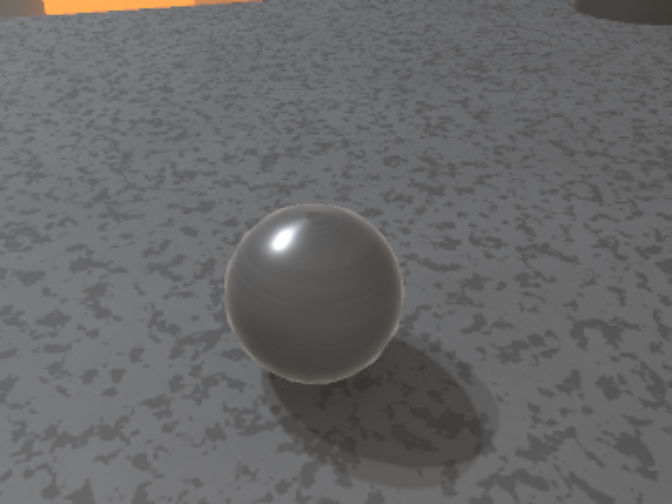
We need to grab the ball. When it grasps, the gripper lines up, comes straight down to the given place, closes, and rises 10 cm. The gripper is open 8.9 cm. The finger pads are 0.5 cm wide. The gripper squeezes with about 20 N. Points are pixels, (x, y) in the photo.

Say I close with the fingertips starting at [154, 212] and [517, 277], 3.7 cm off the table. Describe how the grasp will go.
It slips out of the fingers as they lift.
